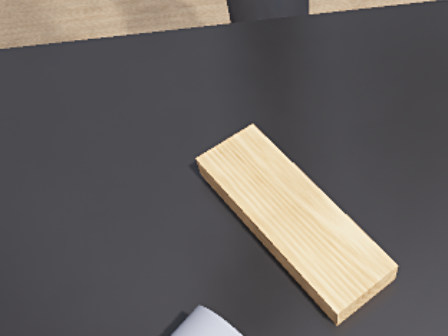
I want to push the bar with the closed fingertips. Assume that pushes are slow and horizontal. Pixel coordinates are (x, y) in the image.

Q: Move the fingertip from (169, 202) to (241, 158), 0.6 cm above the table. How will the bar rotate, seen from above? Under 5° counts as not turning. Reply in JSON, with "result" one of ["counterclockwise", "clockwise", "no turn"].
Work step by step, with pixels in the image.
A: In the image, it goes mostly right.
The center of mass is at (291, 216).
The push's line passes above the center of mass.
Pushing right, above the center of mass, turns it clockwise.
Answer: {"result": "clockwise"}
